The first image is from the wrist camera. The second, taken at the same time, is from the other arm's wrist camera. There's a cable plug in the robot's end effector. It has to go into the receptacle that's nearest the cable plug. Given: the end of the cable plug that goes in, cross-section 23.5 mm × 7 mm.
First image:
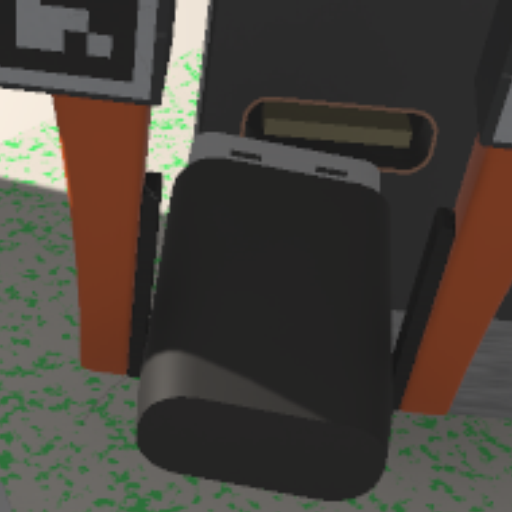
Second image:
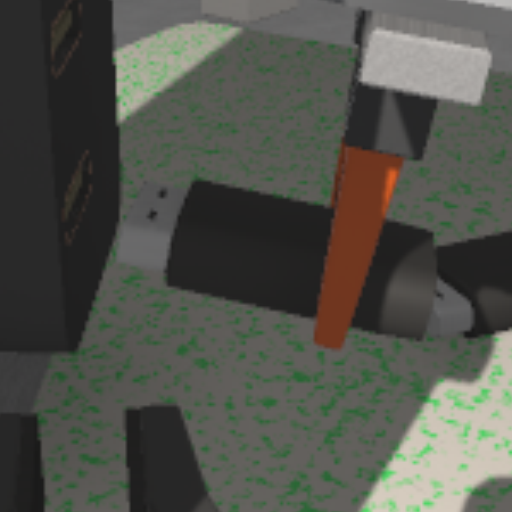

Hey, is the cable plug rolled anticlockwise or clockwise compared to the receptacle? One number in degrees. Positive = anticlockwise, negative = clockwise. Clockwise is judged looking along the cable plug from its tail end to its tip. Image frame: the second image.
-4.5

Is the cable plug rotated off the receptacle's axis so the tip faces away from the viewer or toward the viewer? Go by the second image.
toward

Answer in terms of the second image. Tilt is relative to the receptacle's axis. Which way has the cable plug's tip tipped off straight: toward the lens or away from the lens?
Toward the lens, by 1.6°.

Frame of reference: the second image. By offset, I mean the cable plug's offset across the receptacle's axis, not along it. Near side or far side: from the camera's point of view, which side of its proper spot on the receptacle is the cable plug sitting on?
Near side

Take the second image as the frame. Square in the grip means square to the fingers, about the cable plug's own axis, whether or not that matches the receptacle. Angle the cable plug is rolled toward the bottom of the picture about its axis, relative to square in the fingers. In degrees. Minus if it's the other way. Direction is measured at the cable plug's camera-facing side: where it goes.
-4.5

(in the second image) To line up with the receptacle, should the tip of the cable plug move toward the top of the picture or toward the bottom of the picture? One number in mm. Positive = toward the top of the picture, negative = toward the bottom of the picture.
3.7

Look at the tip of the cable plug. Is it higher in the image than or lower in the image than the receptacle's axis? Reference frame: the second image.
lower

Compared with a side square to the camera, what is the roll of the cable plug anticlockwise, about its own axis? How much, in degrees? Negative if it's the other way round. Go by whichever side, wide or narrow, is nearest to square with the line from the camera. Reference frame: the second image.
21.8

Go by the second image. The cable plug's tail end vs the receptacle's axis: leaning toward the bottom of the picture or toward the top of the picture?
down

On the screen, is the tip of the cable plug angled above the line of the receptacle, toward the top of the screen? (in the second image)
Yes
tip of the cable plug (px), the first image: (283,169)
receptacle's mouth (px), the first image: (338,135)
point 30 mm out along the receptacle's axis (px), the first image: (357,247)
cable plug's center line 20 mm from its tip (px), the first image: (274,275)
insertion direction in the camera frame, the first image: [0.06, -0.65, 0.76]
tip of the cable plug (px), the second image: (130,219)
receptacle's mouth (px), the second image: (77,195)
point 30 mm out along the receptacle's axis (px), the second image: (259,197)
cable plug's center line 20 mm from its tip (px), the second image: (254,246)
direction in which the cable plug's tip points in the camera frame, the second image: [-0.97, -0.21, 0.13]
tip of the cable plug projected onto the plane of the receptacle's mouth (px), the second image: (70,218)
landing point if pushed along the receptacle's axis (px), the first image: (280,136)
